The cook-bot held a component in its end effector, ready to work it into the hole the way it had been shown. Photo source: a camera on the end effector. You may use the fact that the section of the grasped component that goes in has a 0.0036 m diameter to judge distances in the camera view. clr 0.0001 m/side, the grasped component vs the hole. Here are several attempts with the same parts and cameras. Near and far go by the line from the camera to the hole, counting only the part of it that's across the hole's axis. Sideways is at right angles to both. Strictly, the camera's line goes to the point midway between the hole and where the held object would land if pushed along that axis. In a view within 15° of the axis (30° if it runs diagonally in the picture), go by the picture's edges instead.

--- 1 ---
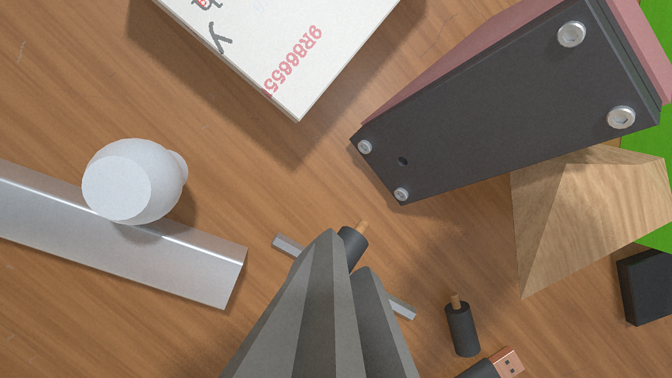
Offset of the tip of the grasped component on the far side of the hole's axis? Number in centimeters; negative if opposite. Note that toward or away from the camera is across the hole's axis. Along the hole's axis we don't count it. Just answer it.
0.8
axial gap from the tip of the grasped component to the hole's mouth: 2.6 cm

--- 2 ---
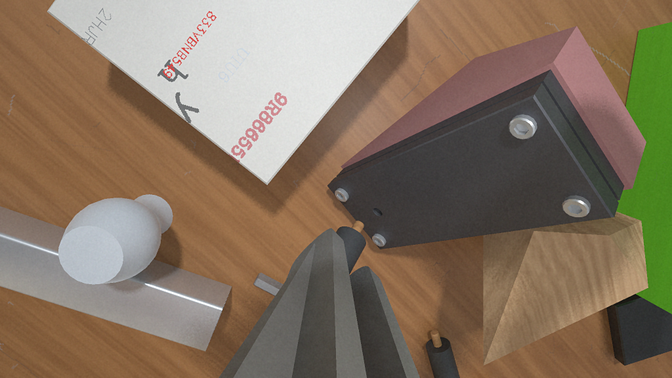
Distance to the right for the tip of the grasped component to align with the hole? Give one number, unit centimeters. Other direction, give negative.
0.2
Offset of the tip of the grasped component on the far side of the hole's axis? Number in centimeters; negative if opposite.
-0.2
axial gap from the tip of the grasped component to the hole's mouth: 1.0 cm
